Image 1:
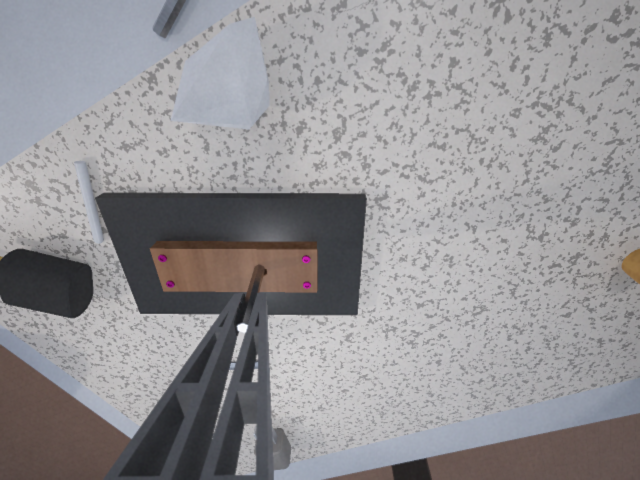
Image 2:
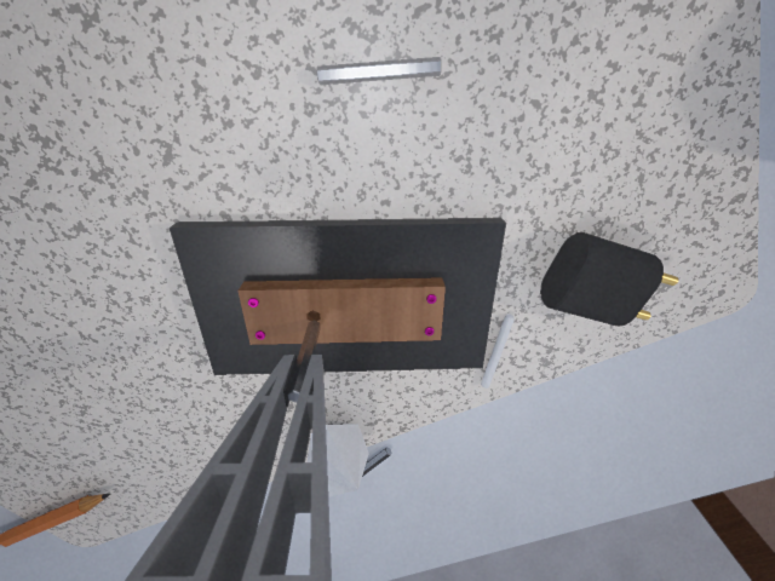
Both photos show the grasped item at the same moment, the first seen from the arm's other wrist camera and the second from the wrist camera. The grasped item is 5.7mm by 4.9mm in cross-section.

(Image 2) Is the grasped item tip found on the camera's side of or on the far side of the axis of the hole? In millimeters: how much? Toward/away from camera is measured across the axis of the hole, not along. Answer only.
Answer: far side, 3.0 mm
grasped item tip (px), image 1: (259,268)
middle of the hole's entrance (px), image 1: (261,271)
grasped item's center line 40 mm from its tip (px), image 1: (244,324)
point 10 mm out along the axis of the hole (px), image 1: (258,283)
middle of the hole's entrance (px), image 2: (313,316)
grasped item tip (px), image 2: (314,325)
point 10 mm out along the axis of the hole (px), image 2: (310,330)
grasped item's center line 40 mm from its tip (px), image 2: (295,393)
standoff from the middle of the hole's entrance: 1.4 mm
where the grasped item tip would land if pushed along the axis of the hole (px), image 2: (315,323)
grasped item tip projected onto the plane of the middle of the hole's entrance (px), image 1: (260,266)
